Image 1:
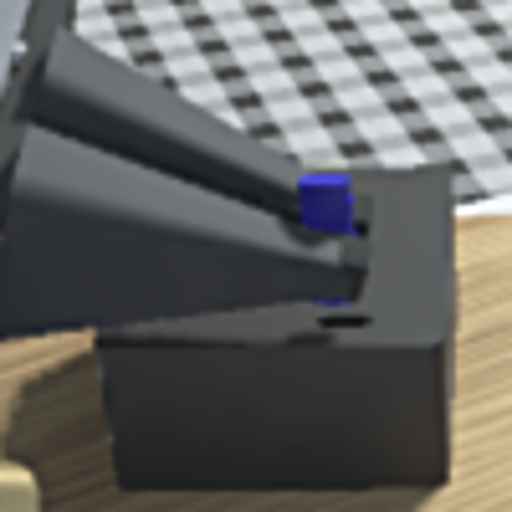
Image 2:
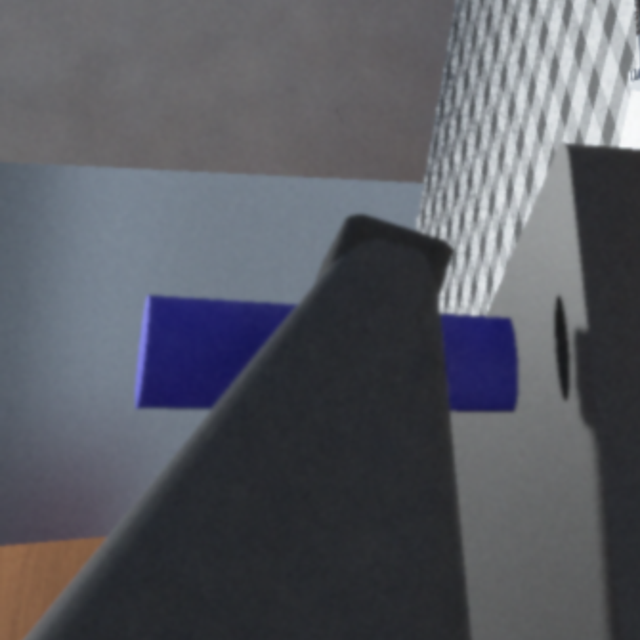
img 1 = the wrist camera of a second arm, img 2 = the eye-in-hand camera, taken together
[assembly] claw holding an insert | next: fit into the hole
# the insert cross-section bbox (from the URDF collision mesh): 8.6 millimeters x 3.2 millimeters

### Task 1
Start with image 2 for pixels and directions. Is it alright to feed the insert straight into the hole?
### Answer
No. Swing the insert's back end 3.8° down in the image and 7.3° away from the camera, pivoting on its leading end. Shift the insert 1.3 mm up in the image and 0.6 mm away from the camera. Then push it straight in.
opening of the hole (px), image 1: (344, 321)
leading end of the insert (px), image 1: (334, 300)
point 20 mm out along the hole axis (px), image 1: (336, 218)
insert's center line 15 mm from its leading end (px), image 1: (328, 229)
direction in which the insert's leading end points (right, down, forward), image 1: [0.02, 0.73, 0.68]
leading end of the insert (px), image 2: (511, 364)
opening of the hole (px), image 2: (562, 347)
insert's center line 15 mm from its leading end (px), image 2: (307, 356)
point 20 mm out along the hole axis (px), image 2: (291, 353)
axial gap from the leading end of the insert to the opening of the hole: 4.2 mm
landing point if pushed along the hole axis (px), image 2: (563, 362)
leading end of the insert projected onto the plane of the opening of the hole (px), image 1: (336, 321)

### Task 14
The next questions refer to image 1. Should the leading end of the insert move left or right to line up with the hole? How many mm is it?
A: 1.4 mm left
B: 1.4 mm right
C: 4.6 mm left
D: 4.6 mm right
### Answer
B
